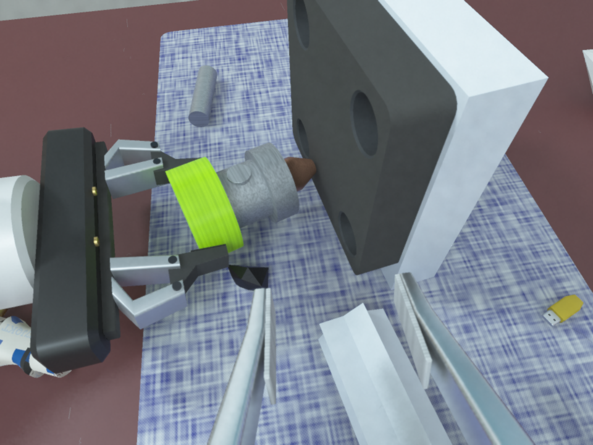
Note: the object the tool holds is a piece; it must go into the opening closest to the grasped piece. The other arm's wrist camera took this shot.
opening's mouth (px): [302, 138]
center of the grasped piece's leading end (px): [312, 166]
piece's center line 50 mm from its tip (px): [239, 195]
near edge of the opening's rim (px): [306, 137]
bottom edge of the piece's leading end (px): [315, 173]
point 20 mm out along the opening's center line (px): [274, 145]
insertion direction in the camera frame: [0.95, -0.26, 0.15]
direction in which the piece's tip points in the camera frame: [0.89, -0.39, 0.25]
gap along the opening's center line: 2.2 mm
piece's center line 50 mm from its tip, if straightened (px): [235, 185]
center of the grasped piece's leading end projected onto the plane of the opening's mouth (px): [316, 165]
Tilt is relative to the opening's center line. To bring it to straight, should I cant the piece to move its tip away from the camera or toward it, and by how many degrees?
Tip toward the camera, 7°
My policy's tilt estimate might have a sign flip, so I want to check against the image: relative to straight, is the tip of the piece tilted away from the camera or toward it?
The tip is tilted away from the camera.
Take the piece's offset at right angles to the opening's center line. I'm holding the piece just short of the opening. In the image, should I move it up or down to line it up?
up
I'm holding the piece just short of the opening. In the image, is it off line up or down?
down
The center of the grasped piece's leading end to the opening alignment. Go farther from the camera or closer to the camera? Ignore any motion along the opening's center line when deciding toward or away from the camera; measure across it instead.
farther
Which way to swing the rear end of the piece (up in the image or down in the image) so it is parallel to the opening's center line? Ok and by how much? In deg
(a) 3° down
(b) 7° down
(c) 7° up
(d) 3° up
c
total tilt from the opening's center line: 10°
